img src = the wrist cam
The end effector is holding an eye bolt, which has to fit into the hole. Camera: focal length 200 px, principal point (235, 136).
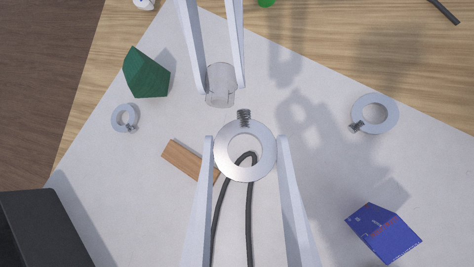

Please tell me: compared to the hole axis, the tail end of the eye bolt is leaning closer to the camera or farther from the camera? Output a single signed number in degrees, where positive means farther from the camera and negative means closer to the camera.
+2
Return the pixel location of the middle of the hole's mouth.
(219, 103)
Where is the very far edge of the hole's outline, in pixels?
(219, 106)
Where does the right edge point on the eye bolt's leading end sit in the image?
(250, 110)
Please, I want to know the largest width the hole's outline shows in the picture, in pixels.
17 px
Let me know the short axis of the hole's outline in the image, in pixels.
7 px
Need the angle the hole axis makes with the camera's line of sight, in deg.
67°
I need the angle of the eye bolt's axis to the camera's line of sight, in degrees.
71°
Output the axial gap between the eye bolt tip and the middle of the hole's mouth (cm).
0.20 cm
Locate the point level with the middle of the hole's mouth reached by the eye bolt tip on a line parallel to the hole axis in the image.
(243, 107)
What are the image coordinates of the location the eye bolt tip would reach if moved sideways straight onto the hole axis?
(219, 105)
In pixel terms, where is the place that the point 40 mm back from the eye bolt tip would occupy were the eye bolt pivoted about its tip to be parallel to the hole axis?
(239, 170)
